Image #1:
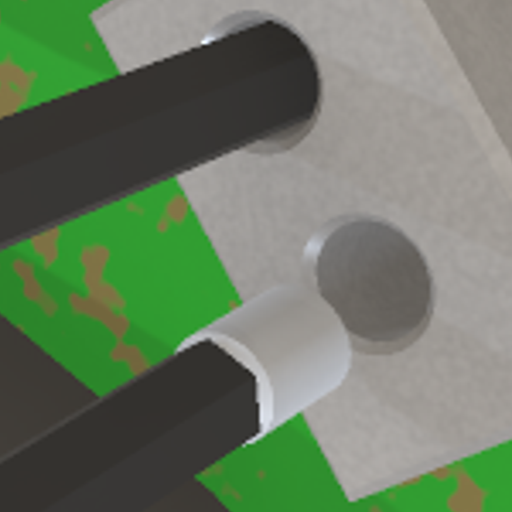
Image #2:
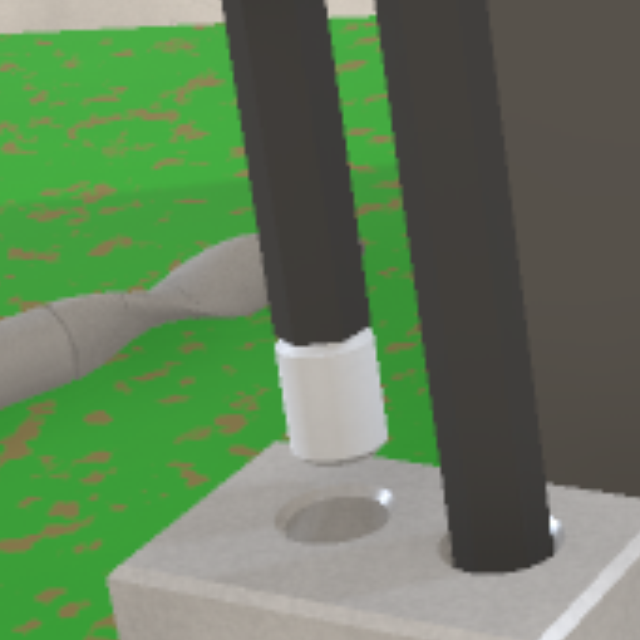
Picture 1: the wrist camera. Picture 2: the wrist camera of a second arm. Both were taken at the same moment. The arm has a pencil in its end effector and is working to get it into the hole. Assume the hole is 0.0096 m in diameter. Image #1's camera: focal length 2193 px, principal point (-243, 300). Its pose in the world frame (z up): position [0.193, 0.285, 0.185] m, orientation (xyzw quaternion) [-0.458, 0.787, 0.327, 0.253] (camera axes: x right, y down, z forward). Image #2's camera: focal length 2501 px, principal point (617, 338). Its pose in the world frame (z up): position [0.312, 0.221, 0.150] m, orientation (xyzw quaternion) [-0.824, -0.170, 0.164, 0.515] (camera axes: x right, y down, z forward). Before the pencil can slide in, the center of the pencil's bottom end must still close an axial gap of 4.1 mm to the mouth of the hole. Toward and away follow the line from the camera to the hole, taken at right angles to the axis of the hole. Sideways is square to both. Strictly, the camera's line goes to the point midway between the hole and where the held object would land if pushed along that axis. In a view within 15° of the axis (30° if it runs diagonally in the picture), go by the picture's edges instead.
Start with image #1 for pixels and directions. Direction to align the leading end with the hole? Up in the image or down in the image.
Up
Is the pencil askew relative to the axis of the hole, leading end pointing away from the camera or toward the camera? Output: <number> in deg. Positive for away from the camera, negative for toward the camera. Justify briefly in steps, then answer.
If it were straight, the pencil would be seen about 37° from end-on
It's seen about 41° from end-on
Its tail end leans 41 - 37 = 4° away from the camera, so its leading end points toward the camera
Final answer: -4
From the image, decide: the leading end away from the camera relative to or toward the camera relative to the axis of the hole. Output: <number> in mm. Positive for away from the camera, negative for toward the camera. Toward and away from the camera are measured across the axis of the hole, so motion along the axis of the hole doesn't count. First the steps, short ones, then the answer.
Image #1: leading end at (306, 335), hole at (366, 284)
Image #2: leading end at (341, 452), hole at (336, 513)
Let g be the gap along the axis, d the offset away from image #1's camera, and s the offset downward in image #1
s ≈ 1.2 mm
In image #1 it looks 5.7 mm out along the axis: 0.57 g + 0.82 d - 0.01 s = 5.7
In image #2 it looks 5.5 mm out along the axis: 0.89 g + 0.38 d + 0.26 s = 5.5
Solving: g = 4.1 mm, d = 4.1 mm
Final answer: 4.1
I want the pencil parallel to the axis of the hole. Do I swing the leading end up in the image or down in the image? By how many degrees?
2° down
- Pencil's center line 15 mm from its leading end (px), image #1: (188, 410)
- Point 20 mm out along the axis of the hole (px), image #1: (218, 364)
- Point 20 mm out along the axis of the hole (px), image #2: (303, 313)
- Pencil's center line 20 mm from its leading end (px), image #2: (310, 244)
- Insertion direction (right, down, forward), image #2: [0.10, 0.90, 0.42]
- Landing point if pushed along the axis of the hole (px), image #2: (347, 491)
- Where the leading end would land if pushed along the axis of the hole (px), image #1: (334, 320)
